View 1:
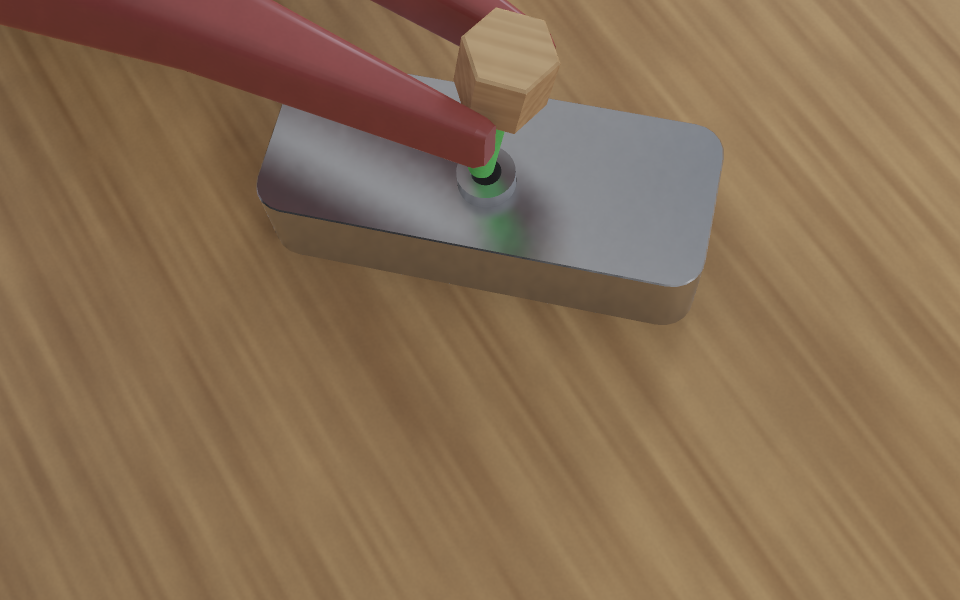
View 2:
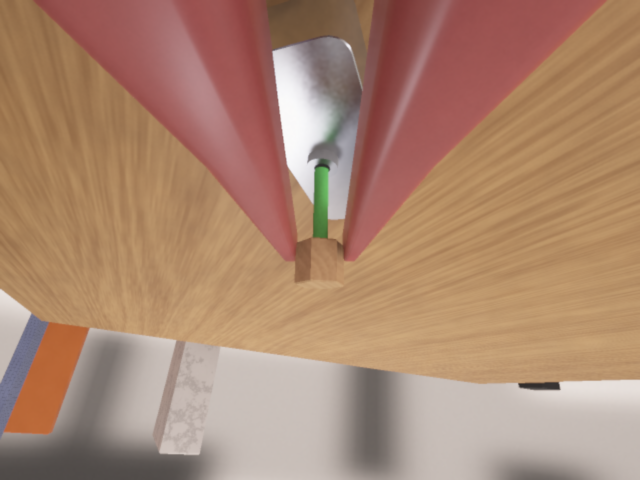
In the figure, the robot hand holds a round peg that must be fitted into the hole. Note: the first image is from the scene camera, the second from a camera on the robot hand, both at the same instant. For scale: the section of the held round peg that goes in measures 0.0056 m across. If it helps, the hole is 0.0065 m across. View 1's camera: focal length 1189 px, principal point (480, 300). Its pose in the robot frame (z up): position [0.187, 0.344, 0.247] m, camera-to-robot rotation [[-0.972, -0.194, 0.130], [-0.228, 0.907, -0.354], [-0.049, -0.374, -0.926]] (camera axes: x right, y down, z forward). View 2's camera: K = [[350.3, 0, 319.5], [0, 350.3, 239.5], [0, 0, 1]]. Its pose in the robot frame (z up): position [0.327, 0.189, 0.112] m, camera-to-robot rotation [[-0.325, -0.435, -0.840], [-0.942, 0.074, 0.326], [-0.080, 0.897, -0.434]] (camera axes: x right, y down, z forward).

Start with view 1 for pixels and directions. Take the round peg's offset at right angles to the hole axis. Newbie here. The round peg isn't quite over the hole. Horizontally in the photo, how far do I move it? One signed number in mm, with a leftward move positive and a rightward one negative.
-1 mm

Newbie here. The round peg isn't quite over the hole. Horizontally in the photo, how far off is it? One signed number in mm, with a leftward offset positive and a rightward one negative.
+1 mm

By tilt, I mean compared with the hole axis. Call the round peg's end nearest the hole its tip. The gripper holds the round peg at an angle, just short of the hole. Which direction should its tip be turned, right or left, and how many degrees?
Right, 9 degrees

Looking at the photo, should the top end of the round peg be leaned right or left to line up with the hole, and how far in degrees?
Left, 9°

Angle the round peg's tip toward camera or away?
toward
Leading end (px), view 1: (481, 165)
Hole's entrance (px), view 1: (485, 171)
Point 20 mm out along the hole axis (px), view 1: (481, 122)
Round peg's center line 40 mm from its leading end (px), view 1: (507, 64)
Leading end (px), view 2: (321, 170)
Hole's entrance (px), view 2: (322, 168)
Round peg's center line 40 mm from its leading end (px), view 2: (319, 271)
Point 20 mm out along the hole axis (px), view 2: (318, 212)
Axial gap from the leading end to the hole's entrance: 2 mm
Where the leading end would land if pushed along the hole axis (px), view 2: (321, 167)
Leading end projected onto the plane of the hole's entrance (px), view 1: (481, 169)

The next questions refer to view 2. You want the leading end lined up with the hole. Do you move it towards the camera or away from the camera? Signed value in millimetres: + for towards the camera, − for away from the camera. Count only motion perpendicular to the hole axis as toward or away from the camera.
-1

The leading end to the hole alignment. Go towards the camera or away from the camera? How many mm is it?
Away, 1 mm

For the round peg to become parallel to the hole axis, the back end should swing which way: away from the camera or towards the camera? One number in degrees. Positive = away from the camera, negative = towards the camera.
-9

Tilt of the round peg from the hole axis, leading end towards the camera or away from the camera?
Towards
